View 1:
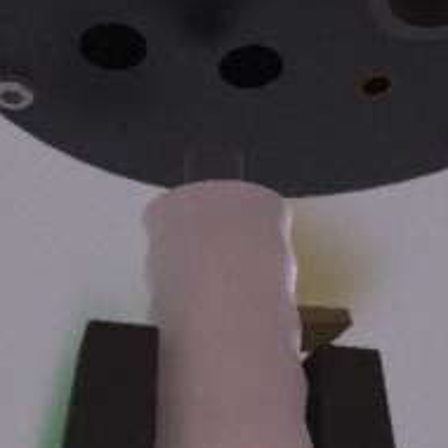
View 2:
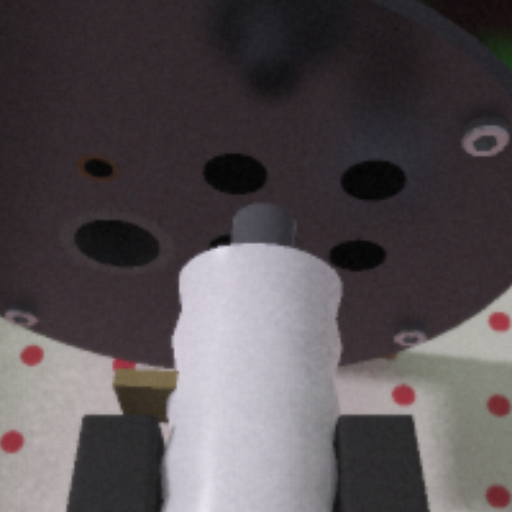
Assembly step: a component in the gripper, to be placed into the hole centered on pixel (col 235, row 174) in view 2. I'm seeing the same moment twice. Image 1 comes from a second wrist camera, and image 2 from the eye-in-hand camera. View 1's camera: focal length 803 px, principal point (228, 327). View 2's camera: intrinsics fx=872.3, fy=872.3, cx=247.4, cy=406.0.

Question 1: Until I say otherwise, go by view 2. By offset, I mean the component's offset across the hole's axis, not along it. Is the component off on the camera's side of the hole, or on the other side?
the camera's side

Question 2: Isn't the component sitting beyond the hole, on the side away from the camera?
No

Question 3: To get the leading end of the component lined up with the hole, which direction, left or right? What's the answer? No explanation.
Left

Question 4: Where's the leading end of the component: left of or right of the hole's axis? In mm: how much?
Right, 4.9 mm

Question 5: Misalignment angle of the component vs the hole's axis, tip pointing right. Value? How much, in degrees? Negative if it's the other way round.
0.0

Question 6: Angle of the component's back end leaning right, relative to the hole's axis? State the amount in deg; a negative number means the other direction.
0.0
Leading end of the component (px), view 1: (213, 157)
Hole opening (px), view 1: (251, 67)
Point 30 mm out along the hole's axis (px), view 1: (264, 234)
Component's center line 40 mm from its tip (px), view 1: (226, 399)
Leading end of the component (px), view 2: (264, 221)
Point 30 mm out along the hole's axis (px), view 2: (222, 343)
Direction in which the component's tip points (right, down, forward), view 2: [0.06, -0.92, 0.38]
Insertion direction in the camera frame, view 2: [0.06, -0.92, 0.38]
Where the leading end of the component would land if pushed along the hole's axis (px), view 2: (268, 148)
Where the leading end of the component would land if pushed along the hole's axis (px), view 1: (209, 89)
